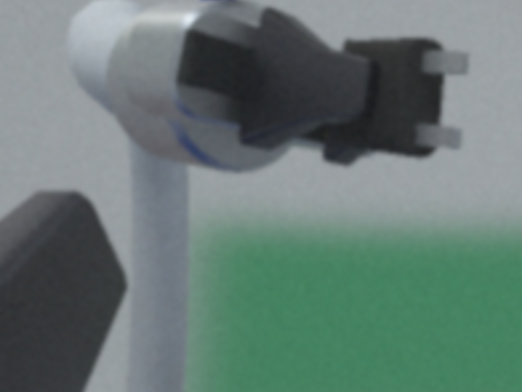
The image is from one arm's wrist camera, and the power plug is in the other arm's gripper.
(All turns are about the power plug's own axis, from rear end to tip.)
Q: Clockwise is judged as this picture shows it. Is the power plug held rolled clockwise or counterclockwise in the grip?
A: counterclockwise

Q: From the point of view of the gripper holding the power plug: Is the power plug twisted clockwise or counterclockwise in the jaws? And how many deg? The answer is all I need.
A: clockwise, 8°
